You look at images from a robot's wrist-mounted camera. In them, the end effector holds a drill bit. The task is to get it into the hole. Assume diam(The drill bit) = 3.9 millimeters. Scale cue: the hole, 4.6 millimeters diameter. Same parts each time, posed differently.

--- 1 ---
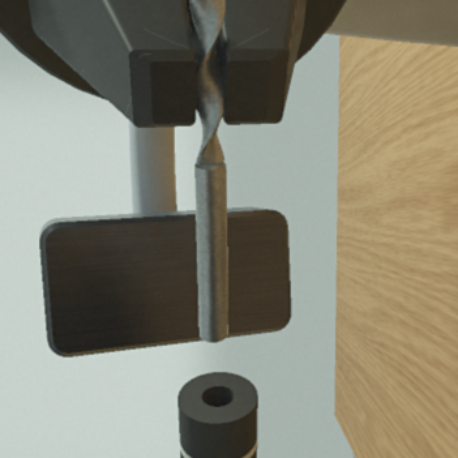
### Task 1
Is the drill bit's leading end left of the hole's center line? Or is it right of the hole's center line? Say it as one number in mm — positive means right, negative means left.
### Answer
-0.4

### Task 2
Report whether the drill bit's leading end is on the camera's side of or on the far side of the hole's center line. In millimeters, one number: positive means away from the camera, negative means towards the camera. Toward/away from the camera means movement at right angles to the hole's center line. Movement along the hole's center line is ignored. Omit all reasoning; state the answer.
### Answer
2.5

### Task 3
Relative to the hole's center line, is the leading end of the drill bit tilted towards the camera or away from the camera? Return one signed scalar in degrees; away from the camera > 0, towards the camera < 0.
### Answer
0

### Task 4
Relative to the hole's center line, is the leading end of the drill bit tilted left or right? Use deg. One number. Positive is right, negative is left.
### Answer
0

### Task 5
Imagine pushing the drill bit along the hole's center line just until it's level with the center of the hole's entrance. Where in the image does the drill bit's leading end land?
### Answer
(214, 385)

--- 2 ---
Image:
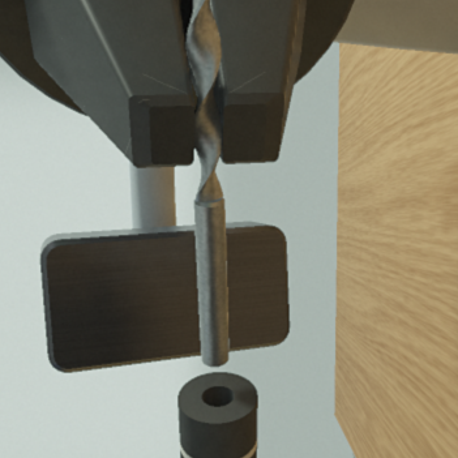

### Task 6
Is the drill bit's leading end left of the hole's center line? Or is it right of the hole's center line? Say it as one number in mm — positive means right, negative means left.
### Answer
-0.3

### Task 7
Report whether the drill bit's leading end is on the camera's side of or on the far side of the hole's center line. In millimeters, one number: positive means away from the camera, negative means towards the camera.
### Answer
3.5

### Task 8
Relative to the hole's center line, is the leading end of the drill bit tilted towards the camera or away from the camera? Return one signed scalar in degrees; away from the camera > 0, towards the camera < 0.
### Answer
2

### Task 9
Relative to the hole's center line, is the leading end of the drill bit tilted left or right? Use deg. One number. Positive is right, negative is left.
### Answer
1

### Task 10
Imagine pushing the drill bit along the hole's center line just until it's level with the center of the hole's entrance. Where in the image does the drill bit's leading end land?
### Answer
(215, 380)

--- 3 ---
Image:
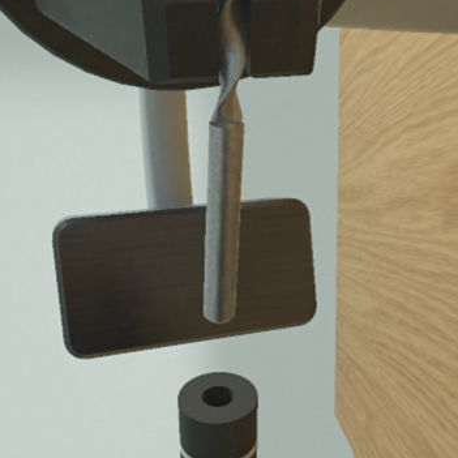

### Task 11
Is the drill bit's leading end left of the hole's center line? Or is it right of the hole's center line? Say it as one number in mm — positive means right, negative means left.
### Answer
0.3

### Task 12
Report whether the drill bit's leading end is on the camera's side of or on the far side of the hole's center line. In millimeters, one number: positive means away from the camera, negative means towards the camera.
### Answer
-3.2

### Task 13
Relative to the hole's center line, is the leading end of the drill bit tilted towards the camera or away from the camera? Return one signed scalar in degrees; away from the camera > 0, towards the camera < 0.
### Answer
1

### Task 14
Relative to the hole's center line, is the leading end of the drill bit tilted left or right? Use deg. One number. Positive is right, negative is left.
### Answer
-3

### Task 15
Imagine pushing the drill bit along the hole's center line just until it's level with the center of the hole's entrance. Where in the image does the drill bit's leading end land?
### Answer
(220, 411)

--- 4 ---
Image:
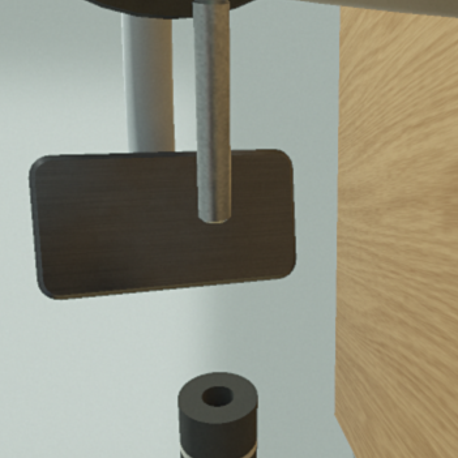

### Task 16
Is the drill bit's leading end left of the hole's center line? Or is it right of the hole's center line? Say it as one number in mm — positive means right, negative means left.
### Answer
0.0

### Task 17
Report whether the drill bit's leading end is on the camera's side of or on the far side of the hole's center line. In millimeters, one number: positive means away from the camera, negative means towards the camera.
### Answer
0.0

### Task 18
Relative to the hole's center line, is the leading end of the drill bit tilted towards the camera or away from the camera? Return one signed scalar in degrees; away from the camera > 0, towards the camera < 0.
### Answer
0

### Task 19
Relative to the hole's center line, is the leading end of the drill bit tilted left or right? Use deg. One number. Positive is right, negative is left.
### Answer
0

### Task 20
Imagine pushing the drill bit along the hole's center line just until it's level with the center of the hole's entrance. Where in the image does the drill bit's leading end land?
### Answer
(218, 396)

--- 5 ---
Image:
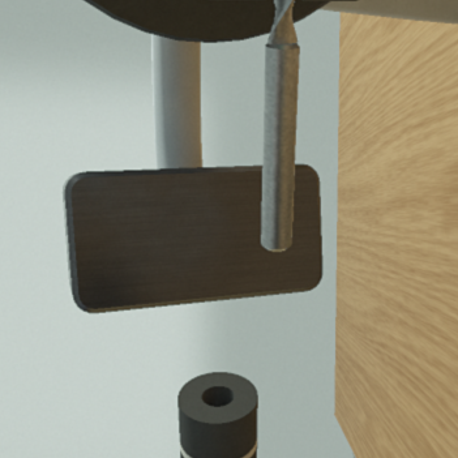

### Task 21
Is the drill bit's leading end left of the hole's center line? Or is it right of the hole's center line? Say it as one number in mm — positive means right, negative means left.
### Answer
7.7

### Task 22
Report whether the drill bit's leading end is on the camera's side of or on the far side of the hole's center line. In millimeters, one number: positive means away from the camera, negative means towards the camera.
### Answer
1.6

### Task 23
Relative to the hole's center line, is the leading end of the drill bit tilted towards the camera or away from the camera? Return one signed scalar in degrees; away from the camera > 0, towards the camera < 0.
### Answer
1

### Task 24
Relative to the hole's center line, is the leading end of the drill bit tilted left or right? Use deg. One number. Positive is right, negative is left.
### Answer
0

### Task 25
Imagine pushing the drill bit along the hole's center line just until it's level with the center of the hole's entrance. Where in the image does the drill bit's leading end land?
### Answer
(272, 388)

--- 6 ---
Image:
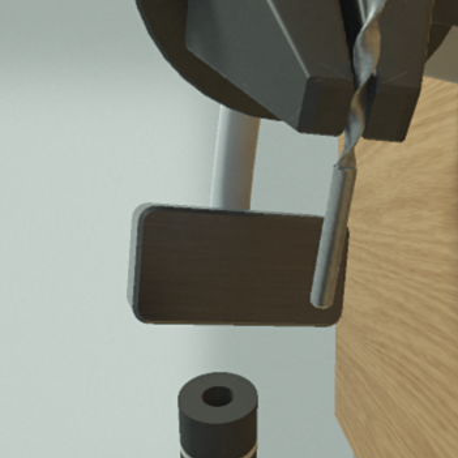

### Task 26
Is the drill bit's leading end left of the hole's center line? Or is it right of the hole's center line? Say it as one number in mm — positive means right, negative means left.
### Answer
15.6

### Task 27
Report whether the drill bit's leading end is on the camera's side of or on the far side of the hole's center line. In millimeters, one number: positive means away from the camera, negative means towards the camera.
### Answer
25.3

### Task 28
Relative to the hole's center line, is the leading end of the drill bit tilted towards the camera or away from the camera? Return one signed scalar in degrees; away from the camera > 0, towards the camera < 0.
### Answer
-1

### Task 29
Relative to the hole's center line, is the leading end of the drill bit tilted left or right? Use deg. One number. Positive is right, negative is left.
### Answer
-6

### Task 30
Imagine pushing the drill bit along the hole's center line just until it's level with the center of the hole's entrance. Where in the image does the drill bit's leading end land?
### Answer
(320, 305)

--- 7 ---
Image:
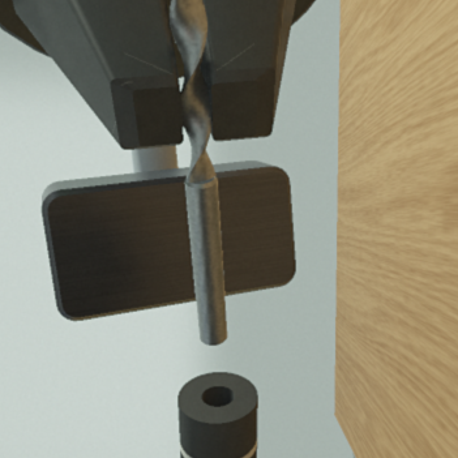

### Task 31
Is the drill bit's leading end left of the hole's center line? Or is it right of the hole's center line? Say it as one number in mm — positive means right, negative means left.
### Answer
-0.4

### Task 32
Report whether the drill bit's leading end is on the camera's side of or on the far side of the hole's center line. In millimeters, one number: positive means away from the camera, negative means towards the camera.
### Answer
3.9

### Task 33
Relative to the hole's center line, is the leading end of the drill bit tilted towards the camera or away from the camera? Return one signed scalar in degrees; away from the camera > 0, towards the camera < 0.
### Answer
7

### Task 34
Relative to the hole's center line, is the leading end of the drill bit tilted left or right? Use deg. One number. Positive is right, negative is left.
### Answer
3

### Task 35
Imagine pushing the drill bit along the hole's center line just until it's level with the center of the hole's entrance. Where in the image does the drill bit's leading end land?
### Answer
(214, 379)

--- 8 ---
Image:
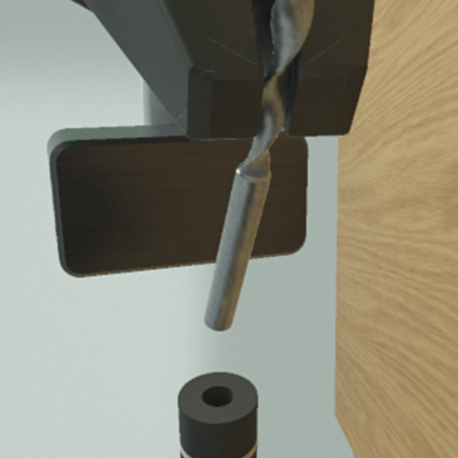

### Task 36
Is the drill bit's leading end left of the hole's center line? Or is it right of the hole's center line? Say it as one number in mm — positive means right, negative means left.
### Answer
0.1

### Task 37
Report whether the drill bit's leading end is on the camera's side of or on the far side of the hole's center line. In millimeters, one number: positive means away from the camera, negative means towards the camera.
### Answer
1.2

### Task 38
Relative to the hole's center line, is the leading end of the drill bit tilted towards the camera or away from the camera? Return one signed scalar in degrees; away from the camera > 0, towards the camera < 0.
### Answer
15

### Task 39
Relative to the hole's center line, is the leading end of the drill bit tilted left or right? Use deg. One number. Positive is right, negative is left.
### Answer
-10

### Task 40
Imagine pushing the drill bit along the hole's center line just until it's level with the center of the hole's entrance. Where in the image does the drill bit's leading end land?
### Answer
(218, 390)
